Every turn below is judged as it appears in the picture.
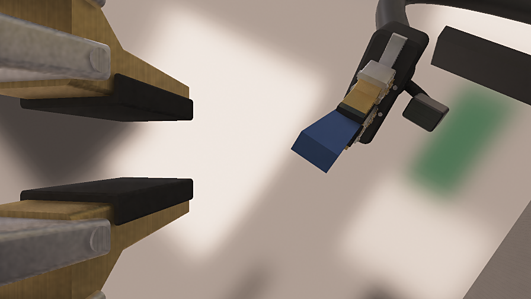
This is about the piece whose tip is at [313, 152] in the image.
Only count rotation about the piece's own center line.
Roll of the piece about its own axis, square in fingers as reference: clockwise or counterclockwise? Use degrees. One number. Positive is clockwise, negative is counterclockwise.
6
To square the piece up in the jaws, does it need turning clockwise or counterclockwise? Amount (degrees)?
counterclockwise, 6 degrees
